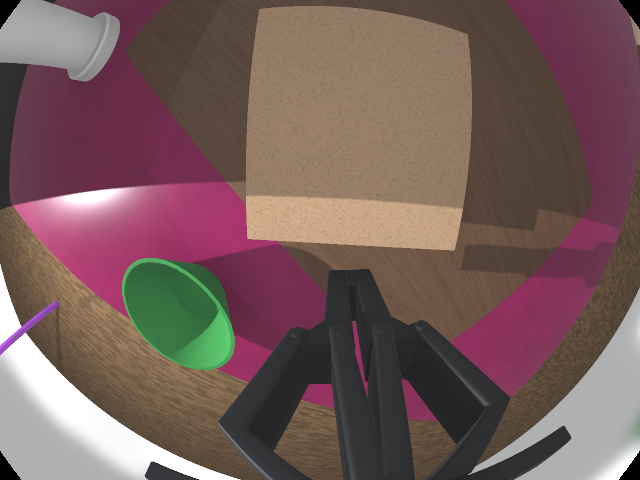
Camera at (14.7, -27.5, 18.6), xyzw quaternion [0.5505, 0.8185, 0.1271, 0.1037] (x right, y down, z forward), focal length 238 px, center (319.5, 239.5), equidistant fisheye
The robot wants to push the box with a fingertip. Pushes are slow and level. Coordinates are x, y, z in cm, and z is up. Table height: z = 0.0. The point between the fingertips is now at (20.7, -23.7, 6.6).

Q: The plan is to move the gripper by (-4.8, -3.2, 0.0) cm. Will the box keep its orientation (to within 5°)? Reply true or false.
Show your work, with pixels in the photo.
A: The push goes from (349, 288) to (329, 188).
In the photo, it goes mostly up.
The center of mass is at (356, 128). Projected to the push's height, it's at (363, 120).
The push's line passes left of the center of mass.
Pushing up, left of the center of mass, turns it clockwise.
Answer: false

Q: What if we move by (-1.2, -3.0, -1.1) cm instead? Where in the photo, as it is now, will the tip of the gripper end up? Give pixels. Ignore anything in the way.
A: (308, 245)

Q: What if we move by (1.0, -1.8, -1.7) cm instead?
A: (315, 277)

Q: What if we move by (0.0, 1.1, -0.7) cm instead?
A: (363, 288)

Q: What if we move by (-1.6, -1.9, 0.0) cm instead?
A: (329, 252)

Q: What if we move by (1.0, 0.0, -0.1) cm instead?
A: (342, 300)

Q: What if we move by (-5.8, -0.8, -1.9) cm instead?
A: (374, 184)

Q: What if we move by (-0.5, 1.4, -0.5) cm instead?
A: (372, 284)
